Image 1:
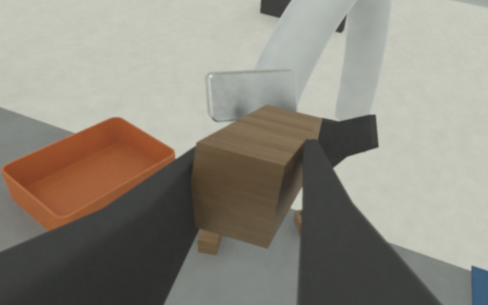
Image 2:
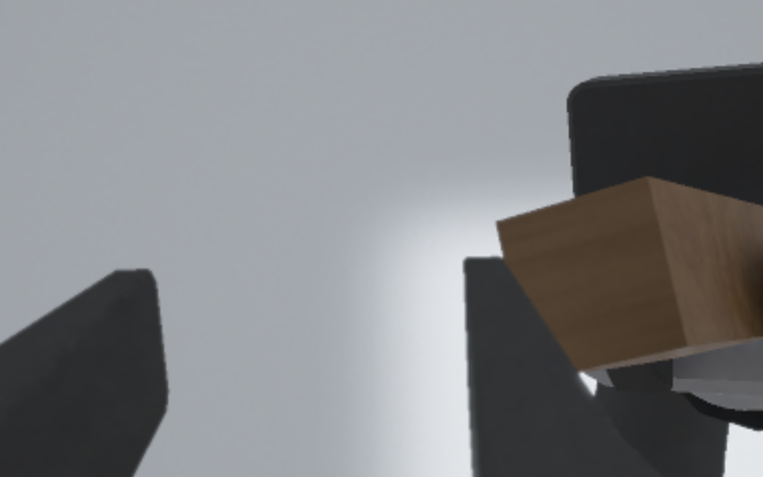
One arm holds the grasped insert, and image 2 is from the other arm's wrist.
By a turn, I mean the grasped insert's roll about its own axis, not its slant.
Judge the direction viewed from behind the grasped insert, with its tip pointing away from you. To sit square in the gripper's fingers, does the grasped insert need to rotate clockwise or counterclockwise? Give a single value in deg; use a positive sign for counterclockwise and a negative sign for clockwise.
14
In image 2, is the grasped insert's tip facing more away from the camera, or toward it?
toward
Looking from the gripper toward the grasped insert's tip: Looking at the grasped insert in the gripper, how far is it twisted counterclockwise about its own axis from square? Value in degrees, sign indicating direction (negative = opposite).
-14
